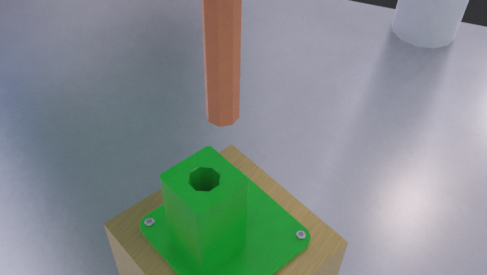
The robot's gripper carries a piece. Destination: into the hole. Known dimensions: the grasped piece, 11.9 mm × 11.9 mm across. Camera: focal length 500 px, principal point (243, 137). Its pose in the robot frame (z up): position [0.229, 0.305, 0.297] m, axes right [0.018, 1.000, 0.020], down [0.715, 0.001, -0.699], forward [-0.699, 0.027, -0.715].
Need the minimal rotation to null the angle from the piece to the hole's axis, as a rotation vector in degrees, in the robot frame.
[0, 0, 0]
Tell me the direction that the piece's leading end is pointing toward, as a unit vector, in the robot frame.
[0.00, 0.00, -1.00]
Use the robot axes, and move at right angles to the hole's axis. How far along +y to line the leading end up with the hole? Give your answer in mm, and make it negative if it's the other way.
-7.7
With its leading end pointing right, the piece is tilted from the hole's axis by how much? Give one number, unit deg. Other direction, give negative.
0
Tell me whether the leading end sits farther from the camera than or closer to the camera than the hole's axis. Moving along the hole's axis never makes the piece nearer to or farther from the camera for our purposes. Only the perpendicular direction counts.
Farther
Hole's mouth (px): (204, 178)
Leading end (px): (222, 115)
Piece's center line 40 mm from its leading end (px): (221, 25)
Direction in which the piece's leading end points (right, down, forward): [-0.02, 0.70, 0.71]
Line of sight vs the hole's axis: 40 degrees
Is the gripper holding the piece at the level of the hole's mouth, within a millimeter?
No
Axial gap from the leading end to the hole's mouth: 26.5 mm
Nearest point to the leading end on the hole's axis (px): (201, 132)
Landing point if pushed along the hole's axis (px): (223, 161)
